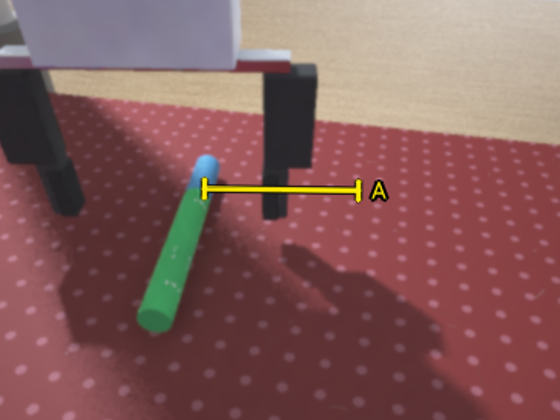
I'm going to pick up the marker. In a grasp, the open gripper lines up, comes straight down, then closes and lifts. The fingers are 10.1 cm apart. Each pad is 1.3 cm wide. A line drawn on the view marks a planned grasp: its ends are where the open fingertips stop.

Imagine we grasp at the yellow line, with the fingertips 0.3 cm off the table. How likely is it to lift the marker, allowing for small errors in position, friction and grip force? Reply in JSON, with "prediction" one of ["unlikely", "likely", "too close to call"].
{"prediction": "unlikely"}
